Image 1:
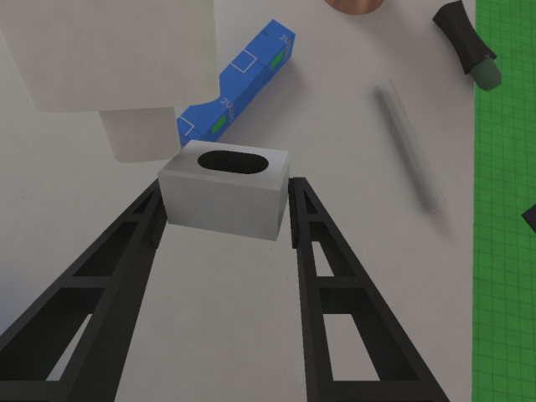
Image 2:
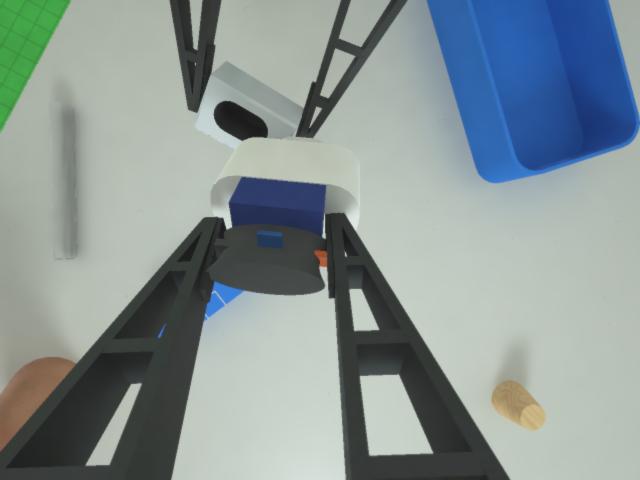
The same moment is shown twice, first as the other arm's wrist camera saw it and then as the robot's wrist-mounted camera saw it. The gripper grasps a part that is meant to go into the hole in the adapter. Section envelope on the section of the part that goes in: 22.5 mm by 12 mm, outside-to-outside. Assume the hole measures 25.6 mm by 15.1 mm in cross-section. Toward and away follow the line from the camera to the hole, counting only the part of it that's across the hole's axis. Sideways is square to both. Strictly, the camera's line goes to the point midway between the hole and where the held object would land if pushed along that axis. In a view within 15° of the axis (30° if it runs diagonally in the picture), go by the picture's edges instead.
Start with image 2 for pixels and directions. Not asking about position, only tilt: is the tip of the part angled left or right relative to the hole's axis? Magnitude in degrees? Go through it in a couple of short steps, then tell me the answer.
Tip at (302, 149)
50 mm back along its center line: (284, 213)
If it were straight, that would be at (283, 213)
The difference has a component of 0.4 px right
At about 2.84 px/mm, that's 0.4 / 2.84 = 0.1 mm
Its rear end leans asin(0.1 / 50) = 0° that way
Final answer: 0°
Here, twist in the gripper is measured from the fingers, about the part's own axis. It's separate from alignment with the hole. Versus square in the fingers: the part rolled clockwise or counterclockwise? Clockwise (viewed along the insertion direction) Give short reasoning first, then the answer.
Across its tip, its midline runs from (280, 147) to (325, 151)
Square in the fingers, that would run from (280, 148) to (325, 149)
So it's rolled about 4° clockwise
Final answer: clockwise
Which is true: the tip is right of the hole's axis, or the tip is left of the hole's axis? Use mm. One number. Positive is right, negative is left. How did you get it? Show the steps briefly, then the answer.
Tip at (302, 149), hole at (241, 124)
Gap along the axis ≈ 1.7 mm
Pushed straight in, it lands at (303, 147)
Its miss has a component of 66.4 px right
Scale that way ≈ 2.25 px/mm
Offset = 66.4 / 2.25 = 29.5 mm
Final answer: +29.5
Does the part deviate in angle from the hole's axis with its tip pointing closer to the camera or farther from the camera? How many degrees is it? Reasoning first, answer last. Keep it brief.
If it were straight, the part would be seen about 27° from end-on
It's seen about 27° from end-on
Its rear end leans 27 - 27 = 0°
Final answer: 0°
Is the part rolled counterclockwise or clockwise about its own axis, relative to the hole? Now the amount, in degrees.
counterclockwise, 27°
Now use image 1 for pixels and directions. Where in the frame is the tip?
(148, 153)
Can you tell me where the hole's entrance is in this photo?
(233, 161)
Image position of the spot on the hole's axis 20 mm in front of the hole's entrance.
(230, 105)
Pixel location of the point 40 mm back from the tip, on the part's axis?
(117, 20)
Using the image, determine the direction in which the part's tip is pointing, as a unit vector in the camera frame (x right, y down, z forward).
[-0.03, 0.81, 0.58]
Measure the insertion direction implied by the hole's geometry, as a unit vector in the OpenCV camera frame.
[-0.03, 0.81, 0.58]
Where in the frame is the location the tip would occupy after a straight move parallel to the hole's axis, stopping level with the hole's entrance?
(149, 158)
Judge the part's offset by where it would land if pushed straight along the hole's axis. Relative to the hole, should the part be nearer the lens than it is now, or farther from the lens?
Nearer
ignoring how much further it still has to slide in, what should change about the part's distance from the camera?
make it closer
